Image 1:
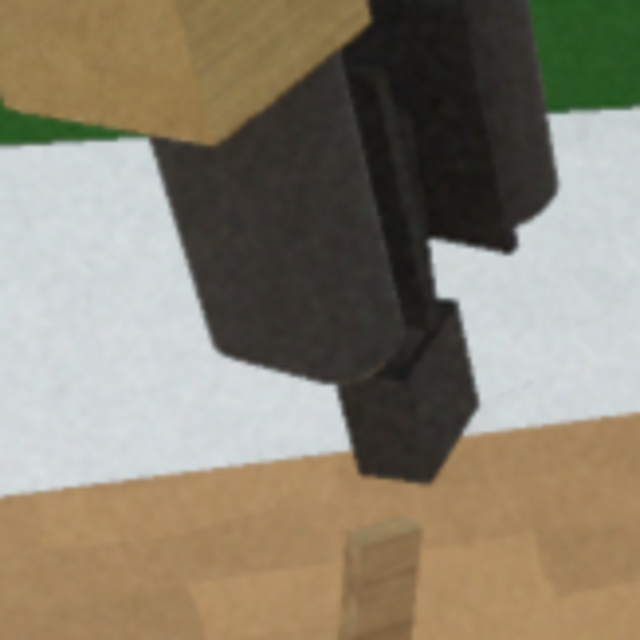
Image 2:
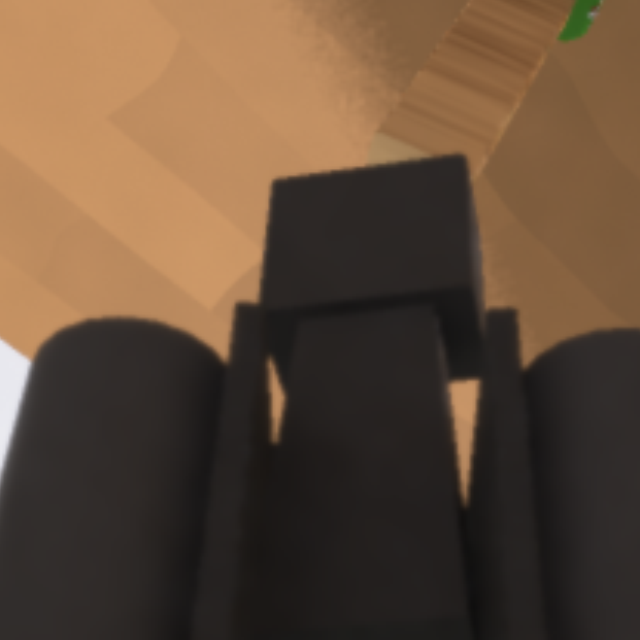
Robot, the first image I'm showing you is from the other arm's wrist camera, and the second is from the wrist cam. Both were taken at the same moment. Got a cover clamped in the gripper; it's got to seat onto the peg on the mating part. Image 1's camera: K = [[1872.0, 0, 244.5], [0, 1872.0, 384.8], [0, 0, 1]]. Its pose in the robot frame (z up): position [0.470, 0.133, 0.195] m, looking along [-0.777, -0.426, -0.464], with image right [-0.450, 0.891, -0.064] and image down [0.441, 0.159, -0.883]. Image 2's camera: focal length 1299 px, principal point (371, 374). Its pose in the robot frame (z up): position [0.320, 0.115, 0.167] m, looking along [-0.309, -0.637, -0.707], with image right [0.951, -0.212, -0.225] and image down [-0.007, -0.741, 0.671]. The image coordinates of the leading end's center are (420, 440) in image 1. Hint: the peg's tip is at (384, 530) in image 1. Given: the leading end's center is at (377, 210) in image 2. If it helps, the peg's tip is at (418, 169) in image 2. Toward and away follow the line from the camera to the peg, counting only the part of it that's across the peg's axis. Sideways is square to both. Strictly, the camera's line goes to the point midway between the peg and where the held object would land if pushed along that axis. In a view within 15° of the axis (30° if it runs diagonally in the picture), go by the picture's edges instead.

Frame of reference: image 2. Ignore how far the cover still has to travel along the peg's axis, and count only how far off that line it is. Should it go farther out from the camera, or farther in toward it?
Farther out from the camera, 4.9 mm.
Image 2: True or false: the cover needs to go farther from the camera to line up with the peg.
True
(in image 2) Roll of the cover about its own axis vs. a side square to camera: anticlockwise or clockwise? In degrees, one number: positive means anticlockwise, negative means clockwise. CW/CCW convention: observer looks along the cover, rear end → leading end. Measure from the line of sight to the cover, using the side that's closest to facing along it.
11
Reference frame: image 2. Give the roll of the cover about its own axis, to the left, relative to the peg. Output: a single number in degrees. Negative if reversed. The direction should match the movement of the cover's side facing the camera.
25
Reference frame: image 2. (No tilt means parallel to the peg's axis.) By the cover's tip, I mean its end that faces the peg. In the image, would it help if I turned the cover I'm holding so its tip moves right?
Yes
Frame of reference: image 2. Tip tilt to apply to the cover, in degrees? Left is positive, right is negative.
-20°
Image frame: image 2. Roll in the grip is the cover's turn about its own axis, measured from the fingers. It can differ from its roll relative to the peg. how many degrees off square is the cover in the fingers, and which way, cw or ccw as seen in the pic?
11° ccw
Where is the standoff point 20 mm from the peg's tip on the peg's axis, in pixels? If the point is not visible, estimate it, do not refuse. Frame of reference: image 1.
(396, 384)
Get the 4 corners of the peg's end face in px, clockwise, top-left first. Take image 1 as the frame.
(343, 533), (404, 514), (425, 526), (363, 546)
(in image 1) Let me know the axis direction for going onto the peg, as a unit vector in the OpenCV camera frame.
[-0.05, 0.92, 0.39]
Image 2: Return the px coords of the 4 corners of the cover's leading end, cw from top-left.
(269, 177), (466, 149), (481, 243), (296, 266)
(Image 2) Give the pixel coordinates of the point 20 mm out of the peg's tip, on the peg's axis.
(340, 292)
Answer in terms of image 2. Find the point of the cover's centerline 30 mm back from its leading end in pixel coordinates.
(371, 499)
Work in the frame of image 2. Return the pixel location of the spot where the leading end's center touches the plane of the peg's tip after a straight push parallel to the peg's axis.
(433, 125)
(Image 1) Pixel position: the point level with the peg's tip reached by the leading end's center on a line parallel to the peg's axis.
(410, 546)
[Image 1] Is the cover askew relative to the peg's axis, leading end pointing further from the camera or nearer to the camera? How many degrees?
further, 14 degrees
